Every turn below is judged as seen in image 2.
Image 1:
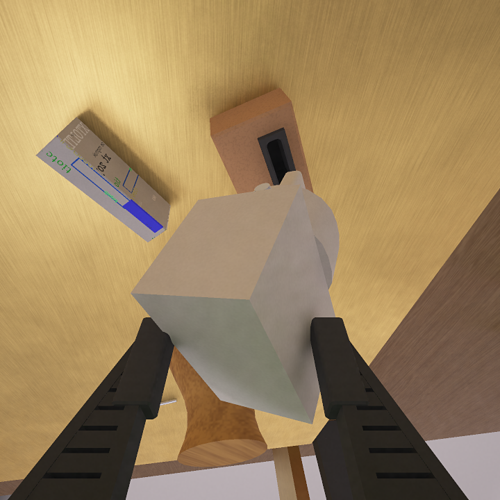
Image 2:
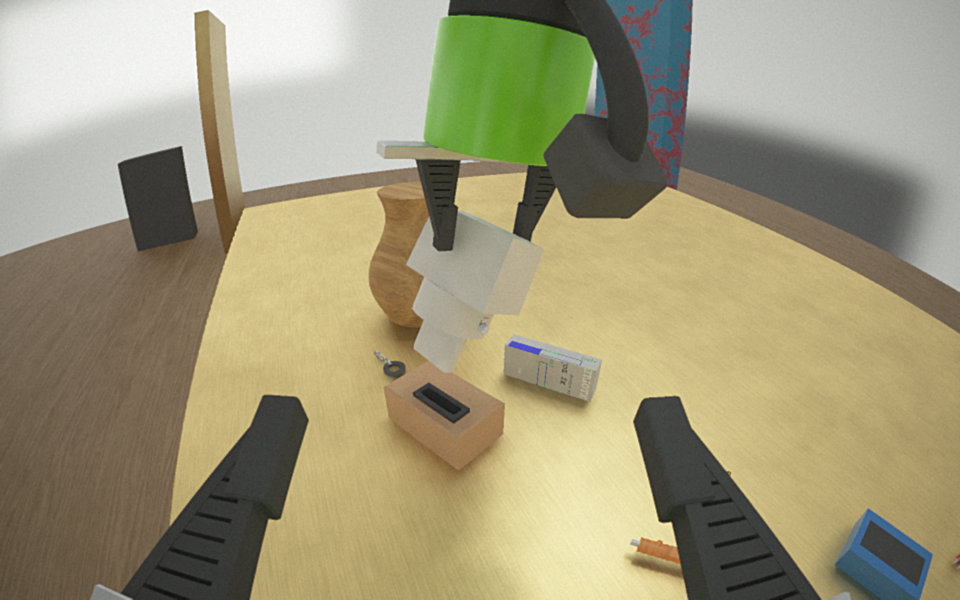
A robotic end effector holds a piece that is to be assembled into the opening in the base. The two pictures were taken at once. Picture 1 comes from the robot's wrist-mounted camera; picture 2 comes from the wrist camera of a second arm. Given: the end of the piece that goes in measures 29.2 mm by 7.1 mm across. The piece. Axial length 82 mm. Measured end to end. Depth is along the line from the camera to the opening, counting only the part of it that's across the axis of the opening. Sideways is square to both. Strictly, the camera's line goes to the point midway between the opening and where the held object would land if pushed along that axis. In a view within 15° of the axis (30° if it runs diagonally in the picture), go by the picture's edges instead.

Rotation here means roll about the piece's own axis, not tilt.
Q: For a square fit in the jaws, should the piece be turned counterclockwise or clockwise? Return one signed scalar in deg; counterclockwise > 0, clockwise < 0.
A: -21
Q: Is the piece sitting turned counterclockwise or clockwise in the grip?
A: Counterclockwise
